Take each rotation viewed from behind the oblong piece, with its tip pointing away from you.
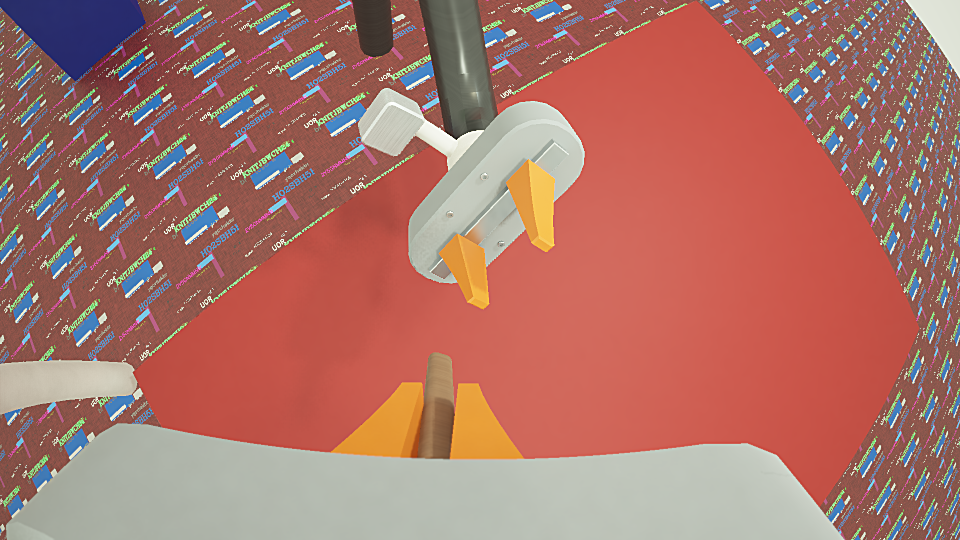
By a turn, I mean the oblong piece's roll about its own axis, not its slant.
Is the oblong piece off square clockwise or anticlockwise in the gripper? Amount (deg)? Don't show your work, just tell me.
Clockwise, 18 degrees
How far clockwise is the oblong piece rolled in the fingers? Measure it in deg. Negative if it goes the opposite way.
18
